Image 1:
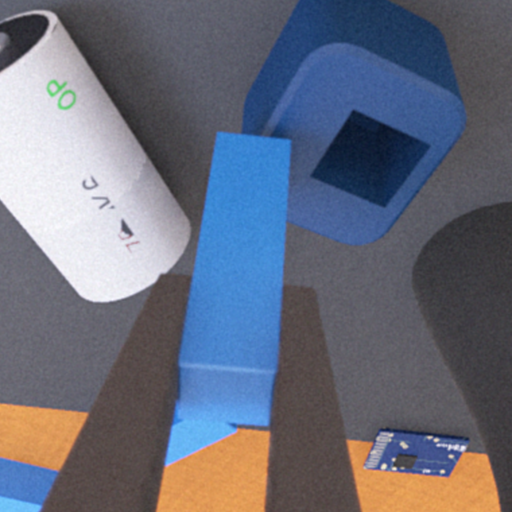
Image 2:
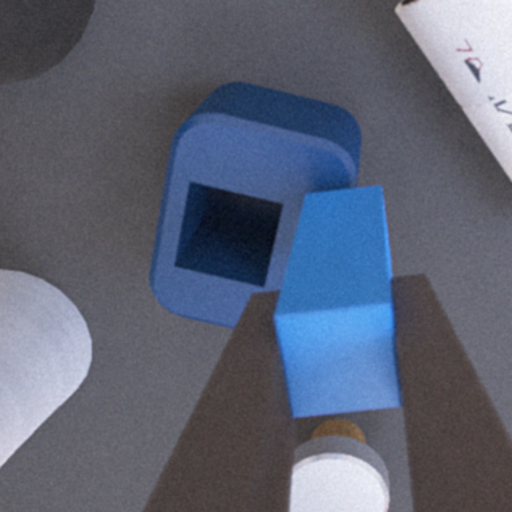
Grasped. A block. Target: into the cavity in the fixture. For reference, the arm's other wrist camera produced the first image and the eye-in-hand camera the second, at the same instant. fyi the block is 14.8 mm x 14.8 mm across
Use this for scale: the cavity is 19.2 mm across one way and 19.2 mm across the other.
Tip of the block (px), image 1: (251, 163)
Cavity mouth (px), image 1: (369, 161)
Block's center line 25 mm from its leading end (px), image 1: (242, 247)
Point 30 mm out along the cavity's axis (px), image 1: (380, 254)
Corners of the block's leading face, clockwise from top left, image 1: (217, 130), (290, 138), (283, 193), (214, 186)
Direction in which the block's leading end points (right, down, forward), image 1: [-0.02, -0.69, 0.72]
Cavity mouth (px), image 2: (227, 235)
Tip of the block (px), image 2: (348, 224)
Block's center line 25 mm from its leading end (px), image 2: (345, 270)
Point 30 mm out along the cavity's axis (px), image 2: (196, 301)
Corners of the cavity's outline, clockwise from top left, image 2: (189, 181), (283, 203), (264, 287), (173, 266)
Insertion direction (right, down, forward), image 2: [0.04, -0.35, 0.93]
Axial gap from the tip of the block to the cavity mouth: 4 mm
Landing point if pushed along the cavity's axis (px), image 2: (349, 218)
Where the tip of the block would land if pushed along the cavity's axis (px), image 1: (252, 153)

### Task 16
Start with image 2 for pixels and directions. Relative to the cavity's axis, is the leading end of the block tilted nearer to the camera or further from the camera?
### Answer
Further

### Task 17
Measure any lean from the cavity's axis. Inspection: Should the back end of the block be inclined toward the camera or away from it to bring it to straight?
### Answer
The back end should be inclined 4° away from the camera.

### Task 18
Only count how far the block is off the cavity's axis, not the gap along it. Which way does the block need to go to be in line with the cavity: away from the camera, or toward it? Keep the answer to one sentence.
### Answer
It needs to go away from the camera.

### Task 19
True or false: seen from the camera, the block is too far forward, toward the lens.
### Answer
True

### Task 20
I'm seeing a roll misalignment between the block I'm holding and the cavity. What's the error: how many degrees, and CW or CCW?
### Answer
21° CCW

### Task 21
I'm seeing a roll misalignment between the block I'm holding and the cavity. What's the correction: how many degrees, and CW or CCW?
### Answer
21° CW

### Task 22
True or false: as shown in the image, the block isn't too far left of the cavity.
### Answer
True

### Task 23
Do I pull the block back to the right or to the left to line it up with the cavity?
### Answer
left

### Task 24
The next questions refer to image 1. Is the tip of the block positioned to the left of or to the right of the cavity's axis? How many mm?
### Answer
25 mm left

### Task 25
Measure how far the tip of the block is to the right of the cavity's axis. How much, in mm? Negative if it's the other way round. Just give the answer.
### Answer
-25

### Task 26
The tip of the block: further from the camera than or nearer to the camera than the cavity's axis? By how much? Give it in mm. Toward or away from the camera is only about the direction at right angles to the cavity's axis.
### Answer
3 mm nearer

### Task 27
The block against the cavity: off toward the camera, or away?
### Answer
toward the camera
